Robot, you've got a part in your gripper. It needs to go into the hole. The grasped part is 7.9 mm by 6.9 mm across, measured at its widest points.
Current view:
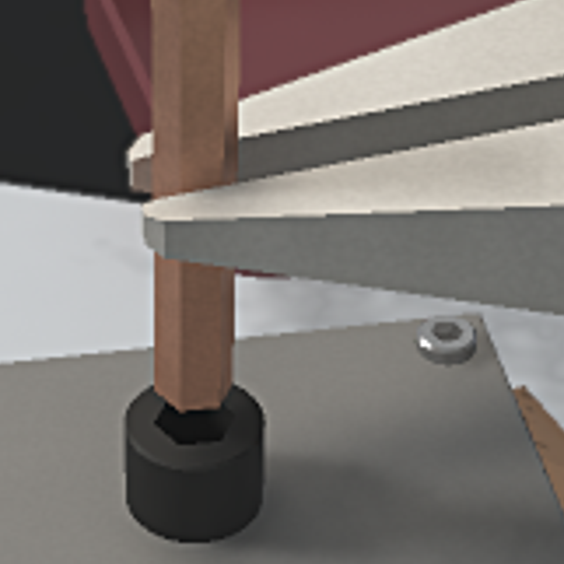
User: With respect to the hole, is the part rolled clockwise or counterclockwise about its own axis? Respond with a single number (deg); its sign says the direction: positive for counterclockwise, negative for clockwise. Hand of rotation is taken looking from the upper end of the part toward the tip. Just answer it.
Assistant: 0.0
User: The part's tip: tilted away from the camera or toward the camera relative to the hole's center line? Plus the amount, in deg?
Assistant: 0.0°
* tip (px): (194, 390)
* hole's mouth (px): (194, 419)
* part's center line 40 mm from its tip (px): (195, 52)
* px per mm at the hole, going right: 9.9
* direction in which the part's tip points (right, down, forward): [0.00, 0.78, 0.62]
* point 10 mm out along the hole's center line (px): (194, 343)
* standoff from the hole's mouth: 3.8 mm
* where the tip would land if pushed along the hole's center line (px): (193, 418)
